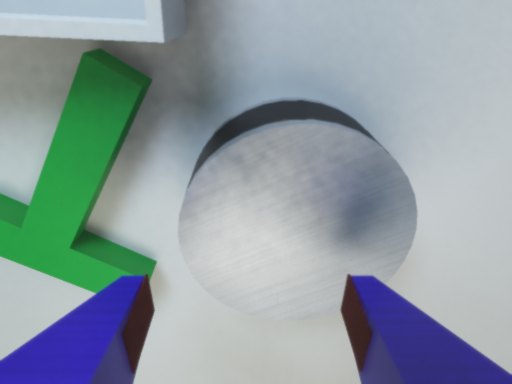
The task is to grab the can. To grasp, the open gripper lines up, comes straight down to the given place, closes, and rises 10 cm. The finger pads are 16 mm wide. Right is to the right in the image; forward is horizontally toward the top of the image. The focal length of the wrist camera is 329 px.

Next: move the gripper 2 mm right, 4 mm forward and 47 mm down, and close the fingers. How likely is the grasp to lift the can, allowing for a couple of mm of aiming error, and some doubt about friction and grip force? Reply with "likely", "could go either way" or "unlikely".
unlikely

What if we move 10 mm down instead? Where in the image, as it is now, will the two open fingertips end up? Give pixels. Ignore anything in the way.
(159, 271) and (336, 271)

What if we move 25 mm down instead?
(168, 242) and (327, 242)

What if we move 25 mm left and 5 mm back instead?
(74, 305) and (263, 305)

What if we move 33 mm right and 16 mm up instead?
(259, 335) and (478, 334)

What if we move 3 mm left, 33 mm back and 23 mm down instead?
(171, 307) and (313, 307)

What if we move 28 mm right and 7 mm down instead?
(243, 275) and (423, 275)
